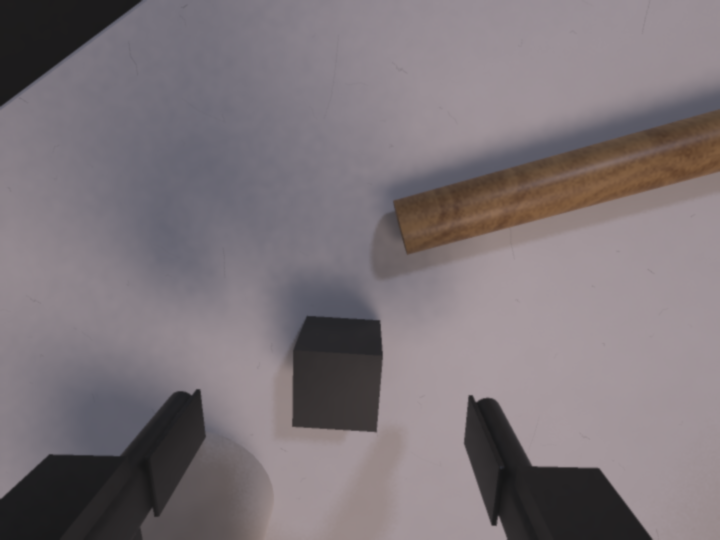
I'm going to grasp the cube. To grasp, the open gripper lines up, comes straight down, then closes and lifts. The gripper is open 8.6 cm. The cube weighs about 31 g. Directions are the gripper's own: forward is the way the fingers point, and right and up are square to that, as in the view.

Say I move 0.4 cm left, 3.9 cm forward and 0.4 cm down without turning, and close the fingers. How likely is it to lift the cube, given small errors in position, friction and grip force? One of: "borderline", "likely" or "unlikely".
likely

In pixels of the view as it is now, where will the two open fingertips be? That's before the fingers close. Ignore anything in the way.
(231, 364) and (432, 368)

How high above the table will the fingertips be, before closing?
1.1 cm
